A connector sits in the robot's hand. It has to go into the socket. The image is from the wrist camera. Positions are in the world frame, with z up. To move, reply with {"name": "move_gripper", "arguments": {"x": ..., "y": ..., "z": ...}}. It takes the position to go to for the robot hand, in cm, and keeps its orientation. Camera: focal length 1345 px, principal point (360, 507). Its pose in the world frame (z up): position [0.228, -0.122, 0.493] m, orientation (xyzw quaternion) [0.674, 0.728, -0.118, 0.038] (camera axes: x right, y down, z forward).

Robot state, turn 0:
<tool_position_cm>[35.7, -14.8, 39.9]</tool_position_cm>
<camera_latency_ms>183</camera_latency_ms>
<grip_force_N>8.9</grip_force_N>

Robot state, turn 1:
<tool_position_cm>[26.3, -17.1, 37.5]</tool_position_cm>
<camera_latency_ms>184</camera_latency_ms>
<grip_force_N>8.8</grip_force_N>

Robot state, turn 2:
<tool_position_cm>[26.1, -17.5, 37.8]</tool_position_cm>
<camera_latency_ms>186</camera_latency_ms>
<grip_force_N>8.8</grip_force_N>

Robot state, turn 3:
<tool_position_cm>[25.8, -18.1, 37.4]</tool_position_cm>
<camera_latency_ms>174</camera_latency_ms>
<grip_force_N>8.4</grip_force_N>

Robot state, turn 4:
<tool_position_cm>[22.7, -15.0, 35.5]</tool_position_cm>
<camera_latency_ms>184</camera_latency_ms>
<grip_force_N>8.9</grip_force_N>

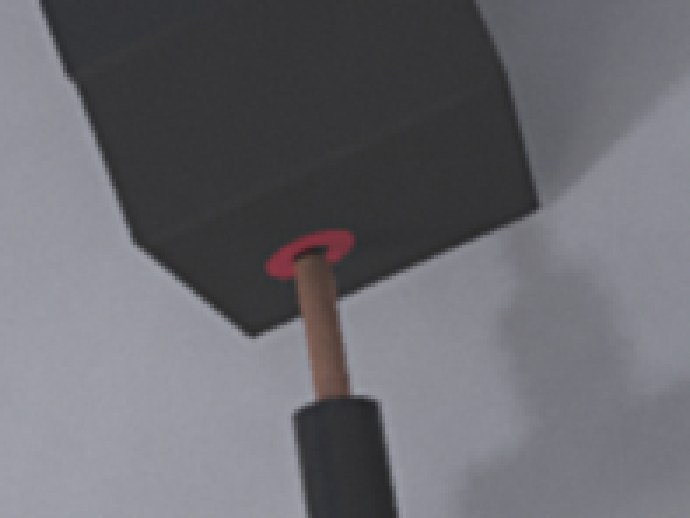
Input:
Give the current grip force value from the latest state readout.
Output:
8.9 N
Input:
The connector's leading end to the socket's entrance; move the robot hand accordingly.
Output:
{"name": "move_gripper", "arguments": {"x": 22.6, "y": -15.1, "z": 35.3}}
